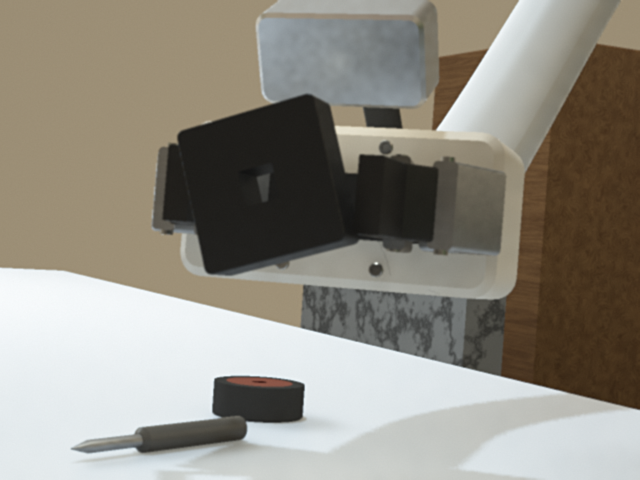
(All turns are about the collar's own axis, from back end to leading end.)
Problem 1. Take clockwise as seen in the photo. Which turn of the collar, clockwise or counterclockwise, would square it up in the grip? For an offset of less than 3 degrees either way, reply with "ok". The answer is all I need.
Clockwise
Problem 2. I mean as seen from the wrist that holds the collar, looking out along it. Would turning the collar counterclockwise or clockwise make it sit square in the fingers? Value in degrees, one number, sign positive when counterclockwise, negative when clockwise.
17.9
